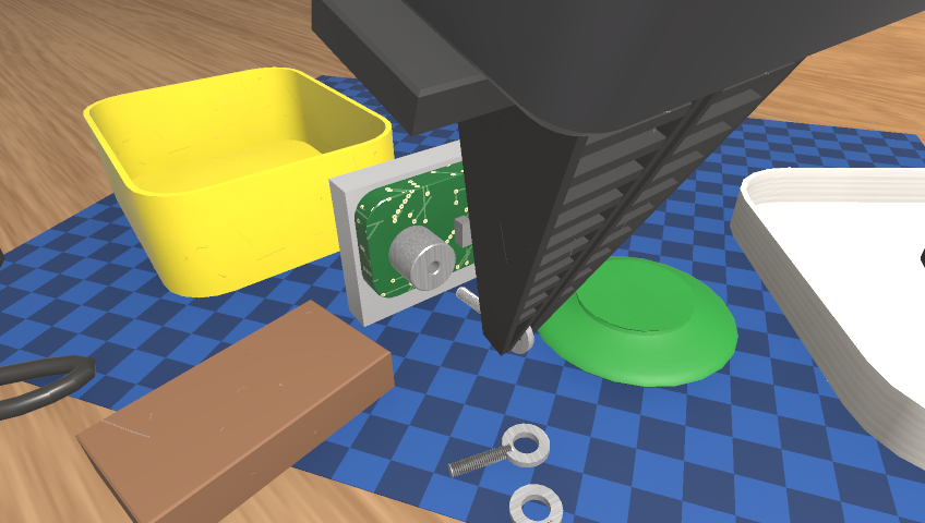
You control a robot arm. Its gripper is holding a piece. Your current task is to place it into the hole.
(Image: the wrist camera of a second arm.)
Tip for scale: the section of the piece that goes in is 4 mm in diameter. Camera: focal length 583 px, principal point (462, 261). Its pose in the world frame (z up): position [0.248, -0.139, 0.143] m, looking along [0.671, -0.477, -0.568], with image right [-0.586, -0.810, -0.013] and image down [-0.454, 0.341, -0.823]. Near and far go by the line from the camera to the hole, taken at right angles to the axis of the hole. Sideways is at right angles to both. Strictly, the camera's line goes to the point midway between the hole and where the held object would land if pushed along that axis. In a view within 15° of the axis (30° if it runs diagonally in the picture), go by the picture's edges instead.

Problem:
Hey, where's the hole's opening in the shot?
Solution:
(434, 268)

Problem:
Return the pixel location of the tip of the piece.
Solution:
(460, 291)

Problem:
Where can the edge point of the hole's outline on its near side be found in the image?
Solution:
(430, 264)

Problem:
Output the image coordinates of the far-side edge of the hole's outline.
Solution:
(437, 271)

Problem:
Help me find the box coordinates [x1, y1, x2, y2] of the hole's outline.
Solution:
[428, 261, 439, 274]

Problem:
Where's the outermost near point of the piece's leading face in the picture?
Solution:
(457, 289)

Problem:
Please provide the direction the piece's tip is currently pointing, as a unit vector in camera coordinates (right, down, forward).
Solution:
[-0.67, -0.46, 0.58]

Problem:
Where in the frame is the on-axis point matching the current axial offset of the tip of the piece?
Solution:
(457, 287)

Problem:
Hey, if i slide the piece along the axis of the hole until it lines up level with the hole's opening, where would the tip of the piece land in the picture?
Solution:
(436, 272)

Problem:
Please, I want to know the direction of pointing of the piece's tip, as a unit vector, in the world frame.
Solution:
[0.99, 0.11, 0.06]

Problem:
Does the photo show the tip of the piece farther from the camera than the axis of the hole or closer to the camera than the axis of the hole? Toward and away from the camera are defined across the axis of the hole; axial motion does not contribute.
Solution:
farther

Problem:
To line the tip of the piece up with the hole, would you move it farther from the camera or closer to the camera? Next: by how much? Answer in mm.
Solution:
closer, 2.2 mm

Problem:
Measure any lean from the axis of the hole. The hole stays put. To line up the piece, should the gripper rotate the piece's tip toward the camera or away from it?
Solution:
Rotate the tip 7° away from the camera.

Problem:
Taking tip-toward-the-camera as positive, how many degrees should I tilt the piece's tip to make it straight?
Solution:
-7 degrees

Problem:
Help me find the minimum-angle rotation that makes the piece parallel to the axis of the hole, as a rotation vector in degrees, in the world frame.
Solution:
[0, 3, -6]

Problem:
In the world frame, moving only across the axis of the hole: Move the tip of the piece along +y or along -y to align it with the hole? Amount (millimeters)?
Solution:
+y, 0.9 mm

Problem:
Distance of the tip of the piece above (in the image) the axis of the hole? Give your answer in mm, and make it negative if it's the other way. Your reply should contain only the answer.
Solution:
-0.5
